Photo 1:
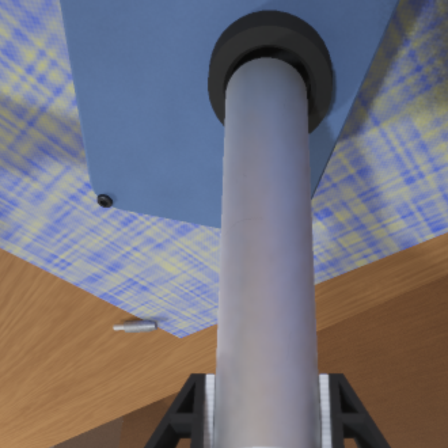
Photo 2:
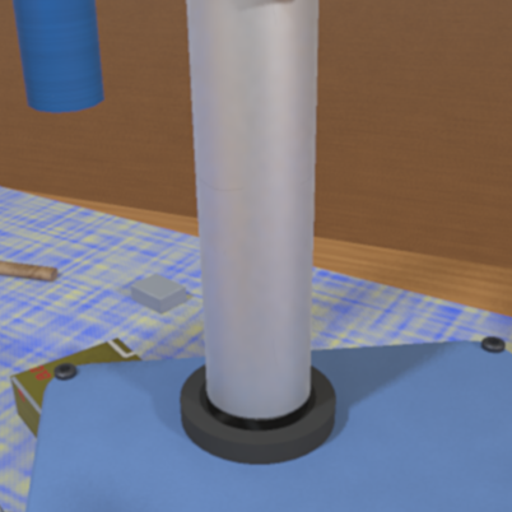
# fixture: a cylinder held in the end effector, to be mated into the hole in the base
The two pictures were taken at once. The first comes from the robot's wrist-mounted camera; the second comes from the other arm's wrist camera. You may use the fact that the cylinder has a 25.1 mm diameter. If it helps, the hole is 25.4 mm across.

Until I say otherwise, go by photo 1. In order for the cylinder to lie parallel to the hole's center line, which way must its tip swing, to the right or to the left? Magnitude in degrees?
2.5 degrees right
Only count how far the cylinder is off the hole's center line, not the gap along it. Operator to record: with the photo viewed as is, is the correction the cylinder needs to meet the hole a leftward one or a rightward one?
Rightward
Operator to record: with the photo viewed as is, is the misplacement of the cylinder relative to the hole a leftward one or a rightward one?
Leftward
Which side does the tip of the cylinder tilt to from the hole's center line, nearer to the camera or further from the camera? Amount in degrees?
0.2 degrees further
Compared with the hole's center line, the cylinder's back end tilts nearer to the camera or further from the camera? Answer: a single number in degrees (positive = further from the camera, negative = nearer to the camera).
-0.2
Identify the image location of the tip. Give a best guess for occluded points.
(266, 95)
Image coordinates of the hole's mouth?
(269, 94)
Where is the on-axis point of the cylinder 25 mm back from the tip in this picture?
(266, 157)
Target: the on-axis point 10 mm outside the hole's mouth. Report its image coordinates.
(268, 118)
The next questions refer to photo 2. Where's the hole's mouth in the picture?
(257, 394)
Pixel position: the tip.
(258, 395)
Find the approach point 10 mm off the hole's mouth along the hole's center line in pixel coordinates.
(257, 361)
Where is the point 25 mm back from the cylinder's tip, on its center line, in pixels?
(256, 305)
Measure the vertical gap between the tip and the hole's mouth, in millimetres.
1
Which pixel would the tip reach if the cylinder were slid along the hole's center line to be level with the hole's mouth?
(258, 397)
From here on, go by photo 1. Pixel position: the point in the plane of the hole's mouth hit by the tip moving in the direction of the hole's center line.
(266, 93)
